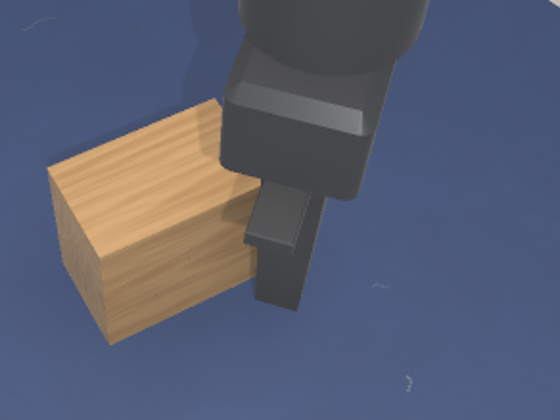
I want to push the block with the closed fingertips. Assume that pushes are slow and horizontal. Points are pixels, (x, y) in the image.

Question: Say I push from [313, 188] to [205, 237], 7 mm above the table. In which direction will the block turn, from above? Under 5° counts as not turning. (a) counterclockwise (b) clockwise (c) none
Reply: c
